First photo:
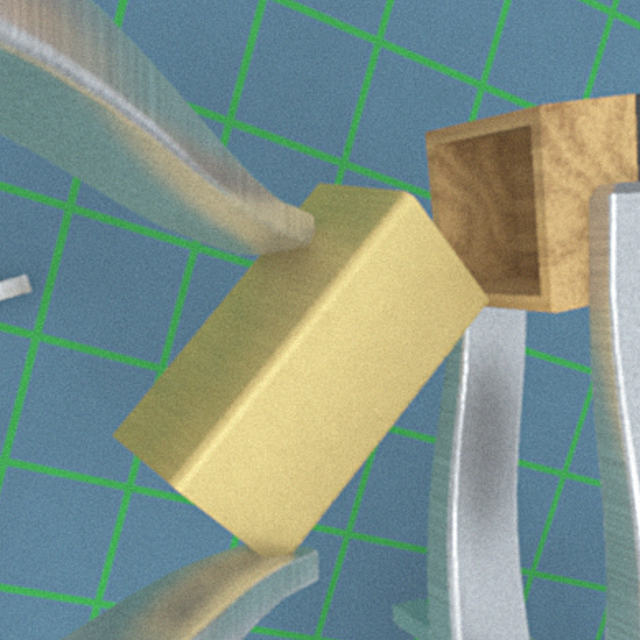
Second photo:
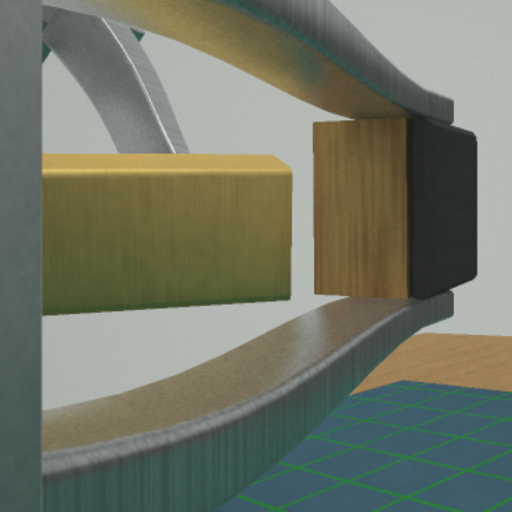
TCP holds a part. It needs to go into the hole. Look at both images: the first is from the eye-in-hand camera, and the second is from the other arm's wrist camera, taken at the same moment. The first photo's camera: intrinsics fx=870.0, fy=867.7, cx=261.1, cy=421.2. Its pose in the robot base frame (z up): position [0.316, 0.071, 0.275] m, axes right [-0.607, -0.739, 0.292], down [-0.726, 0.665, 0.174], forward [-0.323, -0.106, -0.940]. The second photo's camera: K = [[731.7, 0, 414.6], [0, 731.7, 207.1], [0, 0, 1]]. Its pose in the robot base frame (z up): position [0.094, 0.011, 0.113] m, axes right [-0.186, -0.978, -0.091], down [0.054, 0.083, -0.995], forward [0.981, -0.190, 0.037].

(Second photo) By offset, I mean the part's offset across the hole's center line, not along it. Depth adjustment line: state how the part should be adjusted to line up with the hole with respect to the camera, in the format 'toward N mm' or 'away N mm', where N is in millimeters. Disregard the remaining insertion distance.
away 2.4 mm

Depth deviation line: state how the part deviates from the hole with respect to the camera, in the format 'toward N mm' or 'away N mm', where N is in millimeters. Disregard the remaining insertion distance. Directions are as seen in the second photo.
toward 2.4 mm

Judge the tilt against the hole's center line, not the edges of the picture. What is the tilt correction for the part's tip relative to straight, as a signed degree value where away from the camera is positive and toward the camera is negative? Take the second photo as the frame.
-39.4°

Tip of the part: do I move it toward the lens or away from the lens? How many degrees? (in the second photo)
Toward the lens, 39.4°

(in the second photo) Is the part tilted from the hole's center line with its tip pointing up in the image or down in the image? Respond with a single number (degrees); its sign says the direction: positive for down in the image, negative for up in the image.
-1.5

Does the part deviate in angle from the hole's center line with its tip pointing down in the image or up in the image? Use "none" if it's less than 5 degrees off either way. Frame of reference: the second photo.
none

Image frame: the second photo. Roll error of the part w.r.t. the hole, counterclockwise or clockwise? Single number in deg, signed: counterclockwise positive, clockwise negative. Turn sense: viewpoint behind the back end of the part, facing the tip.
-10.0

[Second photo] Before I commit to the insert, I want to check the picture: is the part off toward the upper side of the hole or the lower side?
It's off toward the lower side in the picture.

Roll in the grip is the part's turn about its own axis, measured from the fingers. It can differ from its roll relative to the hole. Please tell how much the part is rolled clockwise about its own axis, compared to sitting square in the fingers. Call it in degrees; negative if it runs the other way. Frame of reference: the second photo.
24.4
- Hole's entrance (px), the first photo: [483, 216]
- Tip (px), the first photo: [401, 242]
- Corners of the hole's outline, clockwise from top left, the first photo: [433, 144], [530, 124], [541, 296], [445, 290]
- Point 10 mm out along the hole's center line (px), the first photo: [440, 223]
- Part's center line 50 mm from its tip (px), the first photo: [239, 443]
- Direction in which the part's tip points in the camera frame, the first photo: [0.62, -0.78, 0.11]
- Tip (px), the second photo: [280, 223]
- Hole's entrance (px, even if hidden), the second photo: [349, 207]
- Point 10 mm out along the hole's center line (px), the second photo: [310, 207]
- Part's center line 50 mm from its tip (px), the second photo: [46, 229]
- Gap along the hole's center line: 16.8 mm
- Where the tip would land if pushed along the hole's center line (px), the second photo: [344, 223]
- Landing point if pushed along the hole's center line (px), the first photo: [473, 229]

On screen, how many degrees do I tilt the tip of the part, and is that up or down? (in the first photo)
39.3°, down

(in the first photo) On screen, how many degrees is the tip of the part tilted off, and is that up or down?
39.3°, up
